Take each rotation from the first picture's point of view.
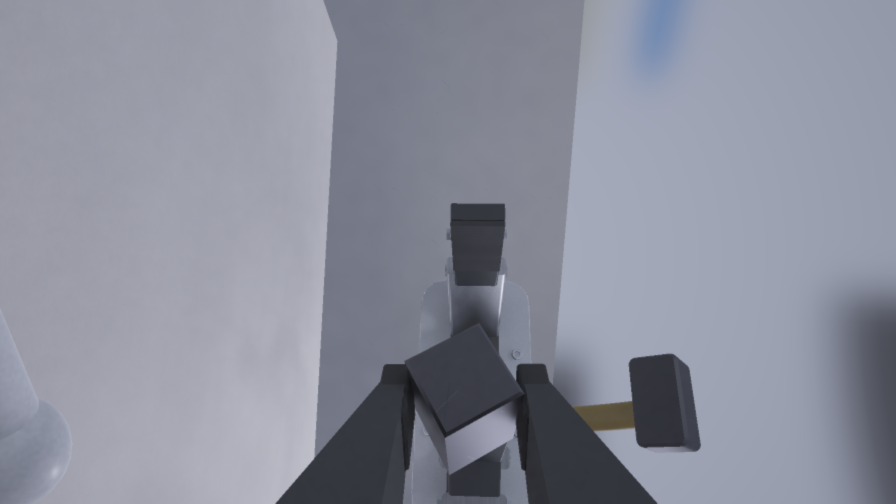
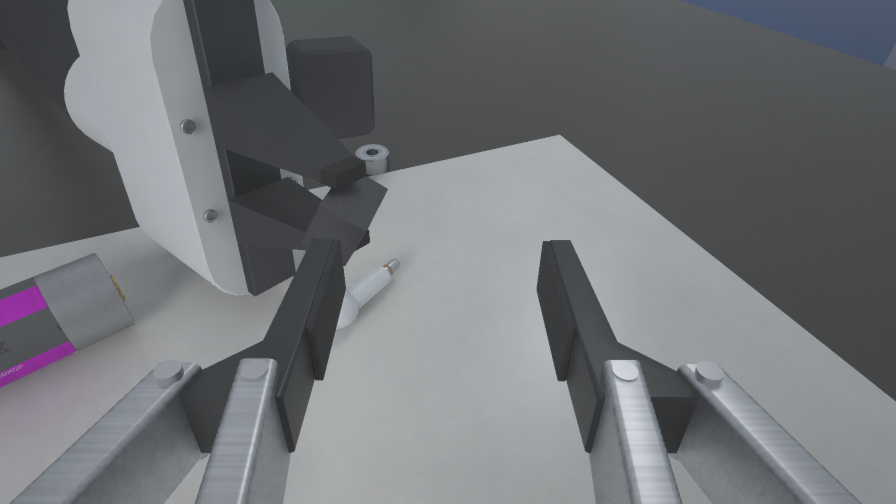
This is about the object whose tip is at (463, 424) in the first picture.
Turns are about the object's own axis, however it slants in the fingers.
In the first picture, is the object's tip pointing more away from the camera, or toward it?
Away
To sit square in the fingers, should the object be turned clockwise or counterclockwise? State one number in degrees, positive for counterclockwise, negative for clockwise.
-28.9
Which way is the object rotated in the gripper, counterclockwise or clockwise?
Counterclockwise
